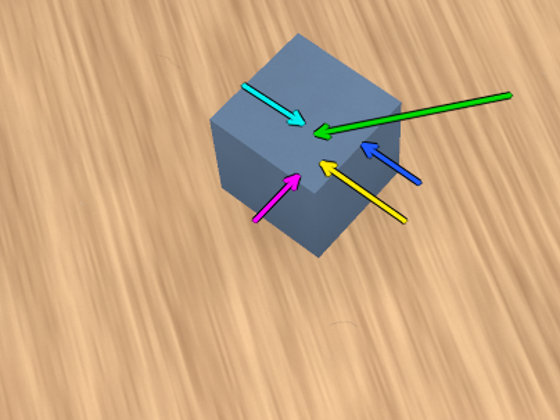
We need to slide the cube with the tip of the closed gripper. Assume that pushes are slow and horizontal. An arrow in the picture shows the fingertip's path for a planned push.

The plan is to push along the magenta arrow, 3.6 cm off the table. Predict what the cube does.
It slides, and turns counterclockwise by about 10° (seen from above).
